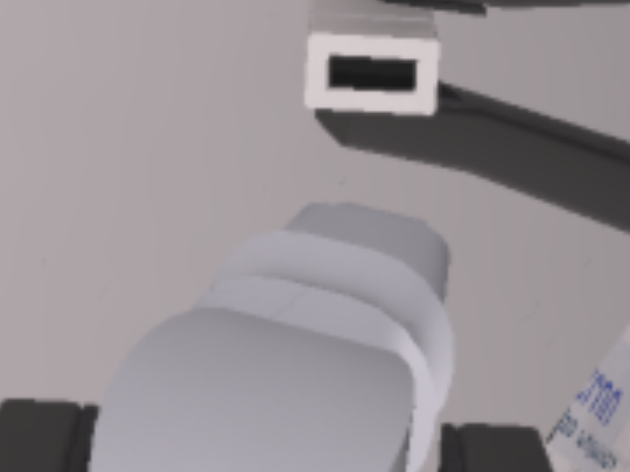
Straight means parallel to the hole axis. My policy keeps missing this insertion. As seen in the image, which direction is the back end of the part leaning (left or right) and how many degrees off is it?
Left, 15 degrees
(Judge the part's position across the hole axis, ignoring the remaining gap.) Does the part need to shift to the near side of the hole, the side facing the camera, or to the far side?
near
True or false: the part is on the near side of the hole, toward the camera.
False
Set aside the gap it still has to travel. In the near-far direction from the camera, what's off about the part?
It's too far from the camera.
